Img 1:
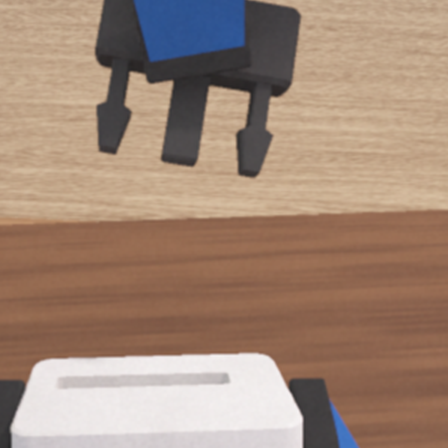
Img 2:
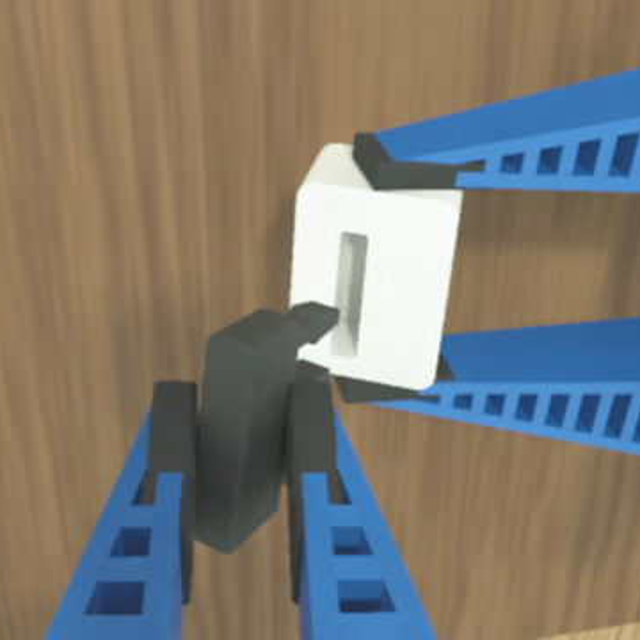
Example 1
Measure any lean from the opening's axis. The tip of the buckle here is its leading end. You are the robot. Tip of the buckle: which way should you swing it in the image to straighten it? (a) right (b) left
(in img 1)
a

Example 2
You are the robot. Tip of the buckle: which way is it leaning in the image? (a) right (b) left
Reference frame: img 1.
b

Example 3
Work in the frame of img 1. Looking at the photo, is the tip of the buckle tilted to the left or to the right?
To the left.

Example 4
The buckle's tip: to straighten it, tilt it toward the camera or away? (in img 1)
Away, by 17.6°.

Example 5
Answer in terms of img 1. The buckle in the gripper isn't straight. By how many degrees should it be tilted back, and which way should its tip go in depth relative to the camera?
17.6°, tip away from the camera

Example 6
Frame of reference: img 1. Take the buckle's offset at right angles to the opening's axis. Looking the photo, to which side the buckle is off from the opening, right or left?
Right

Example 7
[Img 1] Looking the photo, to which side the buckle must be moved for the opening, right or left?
Left

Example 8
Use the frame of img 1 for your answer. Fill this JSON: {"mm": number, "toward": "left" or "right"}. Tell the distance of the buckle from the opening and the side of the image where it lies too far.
{"mm": 7.0, "toward": "right"}
